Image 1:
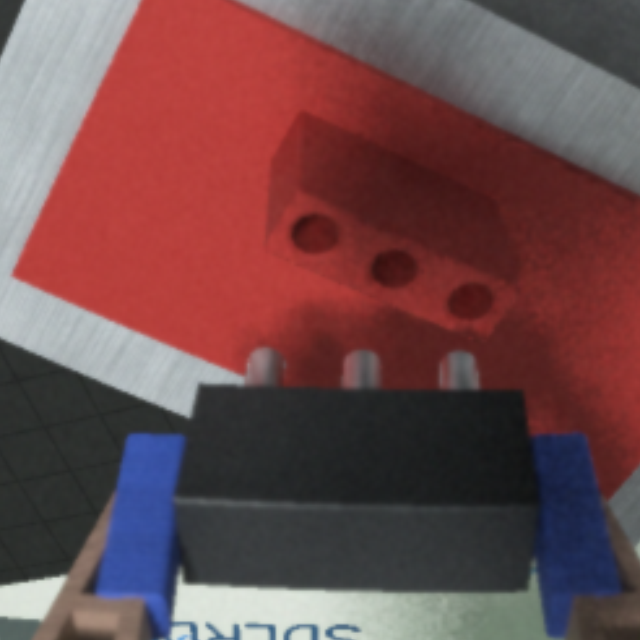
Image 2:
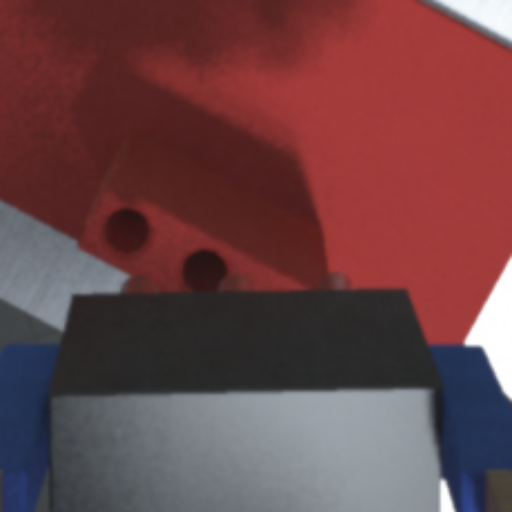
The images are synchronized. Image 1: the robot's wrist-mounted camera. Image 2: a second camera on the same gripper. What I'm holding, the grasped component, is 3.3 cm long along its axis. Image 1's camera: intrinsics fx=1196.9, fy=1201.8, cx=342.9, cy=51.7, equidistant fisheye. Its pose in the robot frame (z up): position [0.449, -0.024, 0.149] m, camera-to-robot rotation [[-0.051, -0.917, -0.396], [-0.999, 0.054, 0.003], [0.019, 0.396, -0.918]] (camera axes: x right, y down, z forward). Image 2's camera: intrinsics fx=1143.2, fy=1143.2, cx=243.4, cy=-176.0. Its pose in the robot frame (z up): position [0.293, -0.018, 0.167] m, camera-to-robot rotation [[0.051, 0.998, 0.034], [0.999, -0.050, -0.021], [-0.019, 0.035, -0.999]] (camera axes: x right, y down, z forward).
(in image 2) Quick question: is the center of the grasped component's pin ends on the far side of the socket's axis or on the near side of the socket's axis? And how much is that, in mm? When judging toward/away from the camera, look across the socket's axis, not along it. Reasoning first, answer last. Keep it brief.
Image 2: leading end at (236, 292), socket at (204, 274)
Image 1: leading end at (362, 365), socket at (394, 272)
Let g be the gap along the axis, d the offset away from image 2's camera, and s the offset to the right in image 2
s ≈ 4.4 mm
In image 2 it looks 1.5 mm out along the axis: 0.4 g + 0.92 d - 0.03 s = 1.5
In image 1 it looks 11.2 mm out along the axis: 0.56 g - 0.81 d - 0.16 s = 11.2
Solving: g = 14.6 mm, d = -4.6 mm
Answer: 4.6 mm to the near side

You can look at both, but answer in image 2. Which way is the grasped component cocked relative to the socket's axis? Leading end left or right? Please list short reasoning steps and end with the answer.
Leading end at (236, 292)
30 mm back along its center line: (246, 438)
If it were straight, that would be at (229, 430)
The difference has a component of 17.7 px right
At about 10.41 px/mm, that's 17.7 / 10.41 = 1.7 mm
Its tail end leans asin(1.7 / 30) = 3° that way, so its leading end points left
Answer: Left

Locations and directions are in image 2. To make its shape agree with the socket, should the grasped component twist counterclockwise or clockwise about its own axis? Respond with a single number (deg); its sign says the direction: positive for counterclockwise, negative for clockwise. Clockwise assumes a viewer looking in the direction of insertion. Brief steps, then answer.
Across its leading end, its midline runs from (120, 294) to (352, 290)
Matched to the socket, that would run from (134, 240) to (338, 342)
So it's rolled about 28° counterclockwise
Answer: -28

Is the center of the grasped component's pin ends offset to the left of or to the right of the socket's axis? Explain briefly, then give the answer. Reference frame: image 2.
Leading end at (236, 292), socket at (204, 274)
Gap along the axis ≈ 14.6 mm
Pushed straight in, it lands at (239, 244)
Its miss has a component of 32.2 px right
Scale that way ≈ 7.4 px/mm
Offset = 32.2 / 7.4 = 4.4 mm
Answer: Right

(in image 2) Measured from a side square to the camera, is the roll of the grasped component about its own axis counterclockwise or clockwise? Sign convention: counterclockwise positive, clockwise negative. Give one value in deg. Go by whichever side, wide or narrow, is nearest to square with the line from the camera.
-3
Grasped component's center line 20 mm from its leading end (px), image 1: (358, 470)
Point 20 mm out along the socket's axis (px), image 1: (404, 364)
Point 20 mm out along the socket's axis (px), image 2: (195, 347)
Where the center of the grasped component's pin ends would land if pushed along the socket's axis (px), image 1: (359, 298)
